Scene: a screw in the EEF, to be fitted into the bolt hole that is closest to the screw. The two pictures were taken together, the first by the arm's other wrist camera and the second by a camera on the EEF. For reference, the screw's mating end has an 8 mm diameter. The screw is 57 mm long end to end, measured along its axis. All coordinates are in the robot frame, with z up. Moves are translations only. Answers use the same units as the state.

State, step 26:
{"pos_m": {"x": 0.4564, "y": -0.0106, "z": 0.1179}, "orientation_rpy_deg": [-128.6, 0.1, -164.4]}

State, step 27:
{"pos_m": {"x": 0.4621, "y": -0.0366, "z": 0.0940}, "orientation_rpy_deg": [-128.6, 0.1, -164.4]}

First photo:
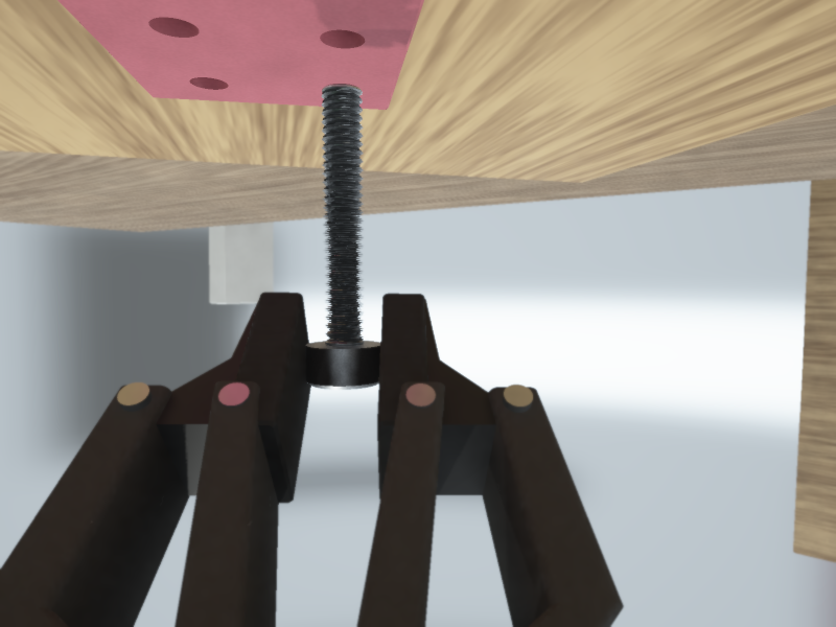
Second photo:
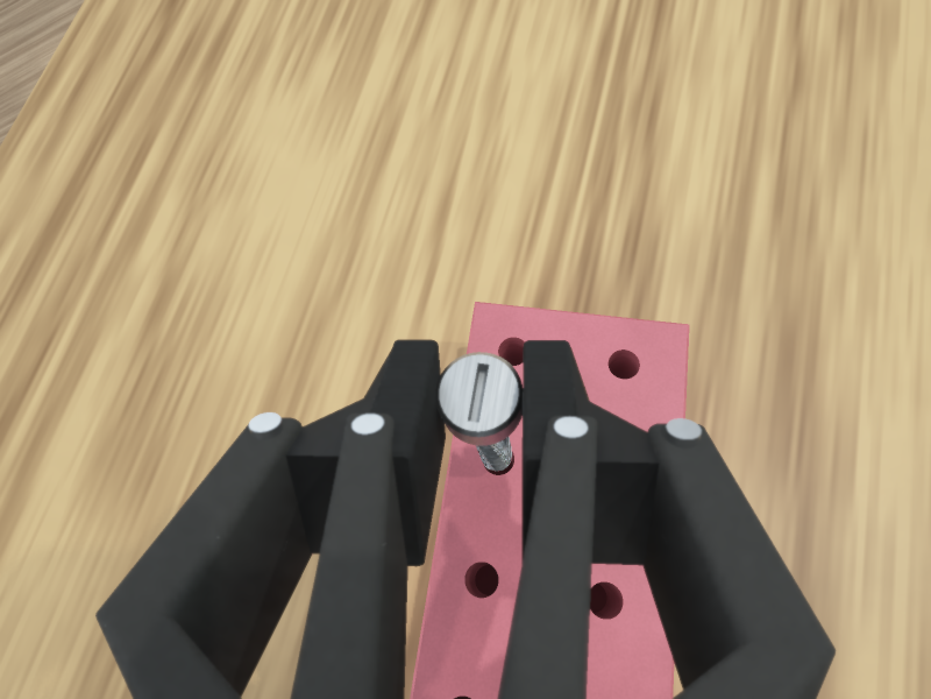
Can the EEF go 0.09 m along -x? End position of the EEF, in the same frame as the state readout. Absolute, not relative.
{"x": 0.3721, "y": -0.0366, "z": 0.0940}
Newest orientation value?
[-128.6, 0.1, -164.4]
